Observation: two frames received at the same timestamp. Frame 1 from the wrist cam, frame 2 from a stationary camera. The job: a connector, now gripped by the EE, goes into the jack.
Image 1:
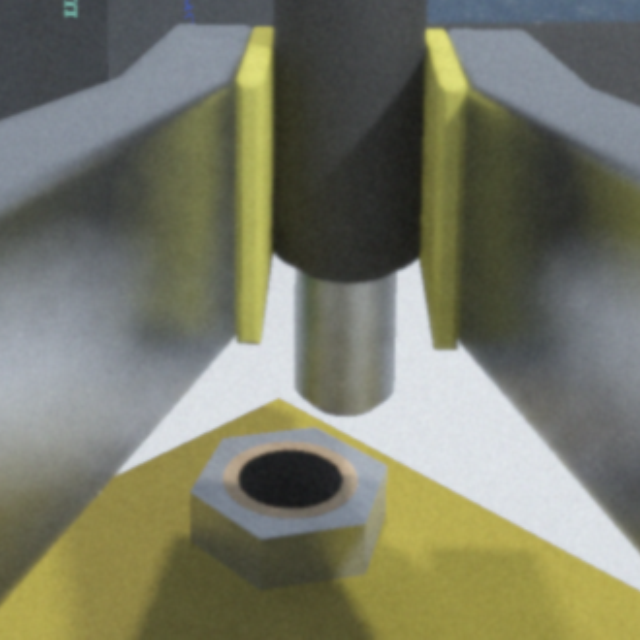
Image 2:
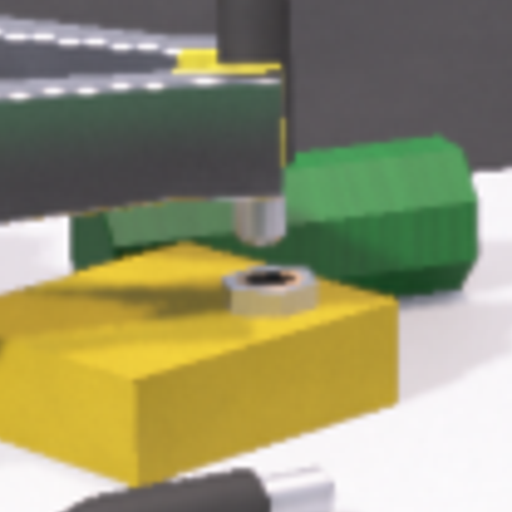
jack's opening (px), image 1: (290, 478)
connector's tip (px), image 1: (343, 398)
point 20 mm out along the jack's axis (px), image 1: (292, 266)
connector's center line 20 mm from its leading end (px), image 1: (347, 180)
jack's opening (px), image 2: (269, 279)
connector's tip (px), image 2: (260, 240)
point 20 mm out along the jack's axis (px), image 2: (267, 169)
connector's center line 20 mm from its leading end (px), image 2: (256, 128)
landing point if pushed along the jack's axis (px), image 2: (261, 286)
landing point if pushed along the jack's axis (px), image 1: (342, 487)
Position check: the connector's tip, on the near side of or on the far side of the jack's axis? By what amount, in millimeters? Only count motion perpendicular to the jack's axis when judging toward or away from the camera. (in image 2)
4.6 mm to the near side
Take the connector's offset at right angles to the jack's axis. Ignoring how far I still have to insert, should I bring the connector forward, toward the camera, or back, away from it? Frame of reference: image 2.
I should bring it back.
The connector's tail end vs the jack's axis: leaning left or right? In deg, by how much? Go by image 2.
1 deg left
